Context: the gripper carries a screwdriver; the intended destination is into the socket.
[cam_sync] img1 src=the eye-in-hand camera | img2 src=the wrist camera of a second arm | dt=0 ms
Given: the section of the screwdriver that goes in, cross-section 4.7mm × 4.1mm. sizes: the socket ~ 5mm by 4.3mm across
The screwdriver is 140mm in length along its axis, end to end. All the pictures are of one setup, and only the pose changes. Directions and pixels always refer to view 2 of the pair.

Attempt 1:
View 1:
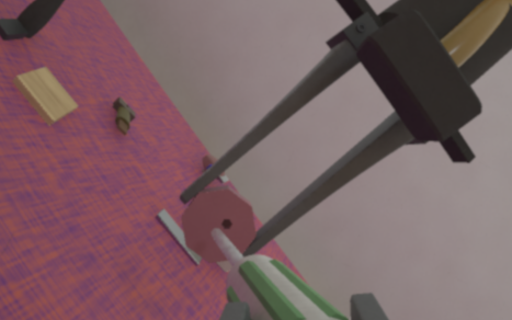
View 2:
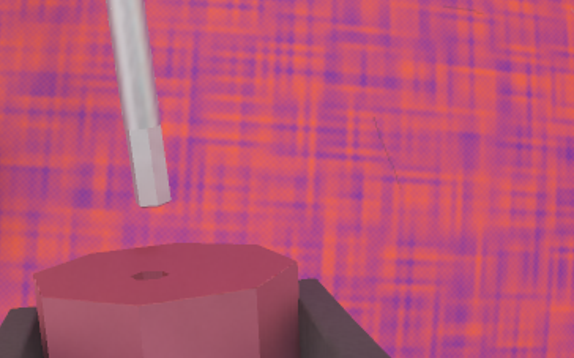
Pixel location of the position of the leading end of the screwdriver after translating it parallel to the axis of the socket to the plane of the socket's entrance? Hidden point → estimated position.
(158,265)

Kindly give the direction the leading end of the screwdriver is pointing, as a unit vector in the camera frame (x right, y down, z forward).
[0.13, 0.97, 0.22]

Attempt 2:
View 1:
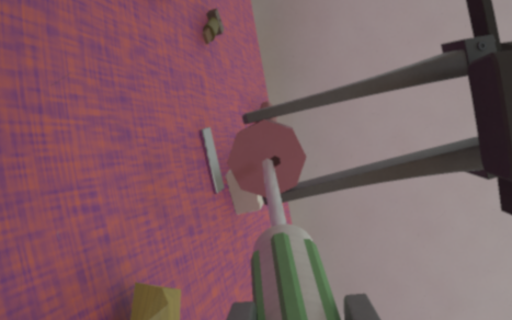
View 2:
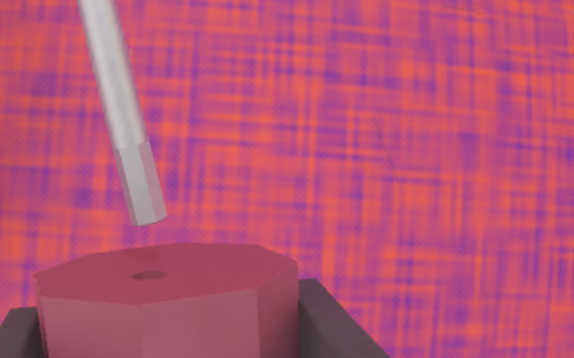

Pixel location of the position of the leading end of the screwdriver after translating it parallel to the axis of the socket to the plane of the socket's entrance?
(153,269)

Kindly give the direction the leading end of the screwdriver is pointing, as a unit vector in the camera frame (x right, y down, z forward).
[0.23, 0.96, 0.14]
